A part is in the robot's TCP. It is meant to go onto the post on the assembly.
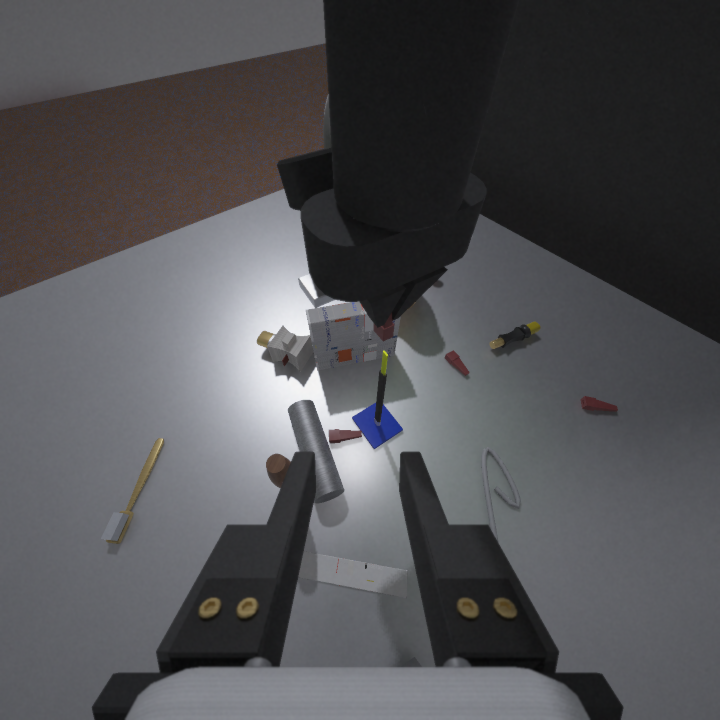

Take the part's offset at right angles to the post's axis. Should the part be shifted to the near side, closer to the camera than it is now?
No

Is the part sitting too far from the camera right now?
No

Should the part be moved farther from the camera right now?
Yes

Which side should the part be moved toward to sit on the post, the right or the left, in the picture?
right
